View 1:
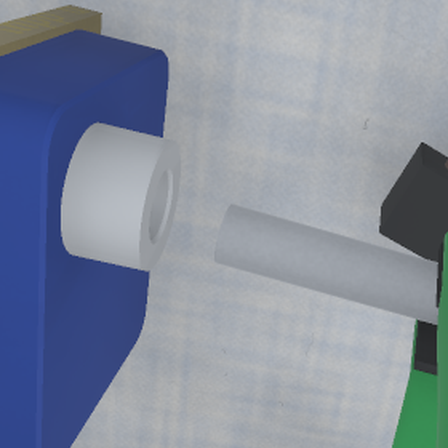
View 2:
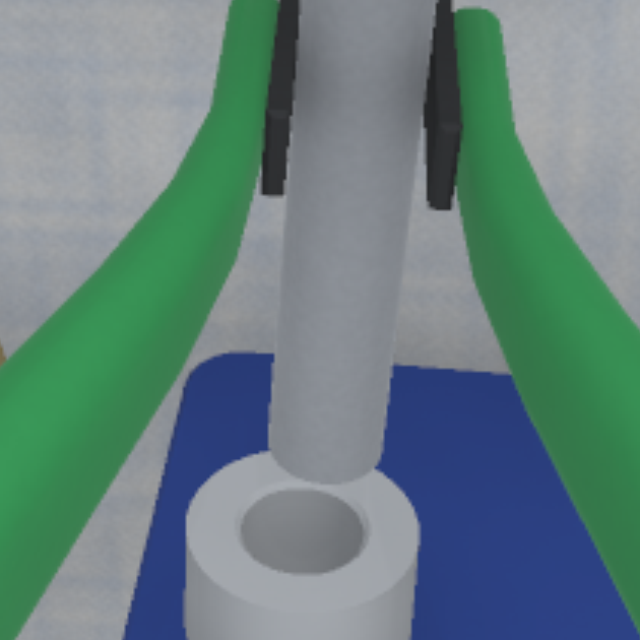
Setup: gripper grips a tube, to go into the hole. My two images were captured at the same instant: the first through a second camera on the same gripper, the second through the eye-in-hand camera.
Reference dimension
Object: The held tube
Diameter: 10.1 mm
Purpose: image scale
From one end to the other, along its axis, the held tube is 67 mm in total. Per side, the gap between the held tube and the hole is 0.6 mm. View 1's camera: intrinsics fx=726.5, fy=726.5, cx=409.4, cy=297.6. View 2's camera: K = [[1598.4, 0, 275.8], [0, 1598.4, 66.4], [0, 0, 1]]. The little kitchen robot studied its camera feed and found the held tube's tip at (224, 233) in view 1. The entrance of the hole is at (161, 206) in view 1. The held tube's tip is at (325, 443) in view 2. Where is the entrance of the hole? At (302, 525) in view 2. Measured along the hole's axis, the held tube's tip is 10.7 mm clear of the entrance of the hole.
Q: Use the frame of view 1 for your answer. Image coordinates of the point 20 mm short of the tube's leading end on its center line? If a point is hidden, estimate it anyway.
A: (342, 266)
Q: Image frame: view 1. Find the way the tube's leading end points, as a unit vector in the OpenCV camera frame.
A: [-0.96, -0.27, -0.09]
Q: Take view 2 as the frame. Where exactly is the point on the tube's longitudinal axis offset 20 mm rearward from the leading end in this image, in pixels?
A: (343, 260)
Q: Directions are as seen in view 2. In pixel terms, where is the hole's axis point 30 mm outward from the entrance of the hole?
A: (315, 250)
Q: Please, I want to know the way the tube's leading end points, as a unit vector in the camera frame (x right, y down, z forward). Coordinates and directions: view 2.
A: [-0.06, 0.87, 0.49]
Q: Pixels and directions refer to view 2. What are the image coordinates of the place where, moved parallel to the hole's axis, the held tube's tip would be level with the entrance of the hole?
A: (320, 535)
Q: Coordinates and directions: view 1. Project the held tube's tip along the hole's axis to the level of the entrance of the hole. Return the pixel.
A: (158, 218)
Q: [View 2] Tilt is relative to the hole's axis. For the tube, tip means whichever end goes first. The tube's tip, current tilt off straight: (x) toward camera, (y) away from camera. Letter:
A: y
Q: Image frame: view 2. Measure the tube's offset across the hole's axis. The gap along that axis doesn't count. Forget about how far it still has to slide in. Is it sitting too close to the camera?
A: Yes
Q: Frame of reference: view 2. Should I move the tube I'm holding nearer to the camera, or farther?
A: I should move it farther.
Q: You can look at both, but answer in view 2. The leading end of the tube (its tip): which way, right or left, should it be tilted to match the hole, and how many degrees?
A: Right, 2°
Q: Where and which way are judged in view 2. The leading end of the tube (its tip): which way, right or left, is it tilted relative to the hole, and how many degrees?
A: Left, 2°
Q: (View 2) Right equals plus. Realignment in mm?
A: -1.7 mm
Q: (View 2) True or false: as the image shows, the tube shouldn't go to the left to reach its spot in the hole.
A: False
